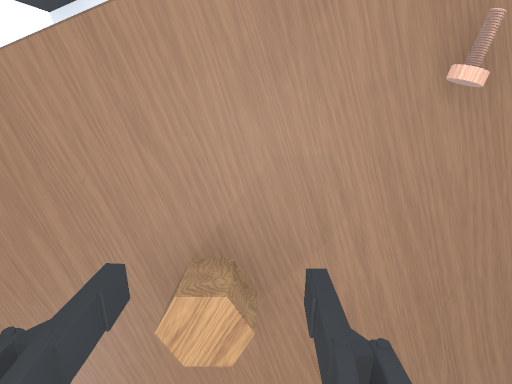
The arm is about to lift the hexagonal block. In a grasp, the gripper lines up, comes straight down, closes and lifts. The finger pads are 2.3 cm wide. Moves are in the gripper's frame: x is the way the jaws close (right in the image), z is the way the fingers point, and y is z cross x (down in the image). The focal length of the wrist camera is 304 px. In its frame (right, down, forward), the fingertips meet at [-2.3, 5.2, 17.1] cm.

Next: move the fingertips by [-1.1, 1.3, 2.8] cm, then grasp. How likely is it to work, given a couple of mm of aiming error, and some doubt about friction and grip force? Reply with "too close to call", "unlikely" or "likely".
too close to call

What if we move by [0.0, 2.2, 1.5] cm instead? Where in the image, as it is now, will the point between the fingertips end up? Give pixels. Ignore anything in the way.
[220, 298]
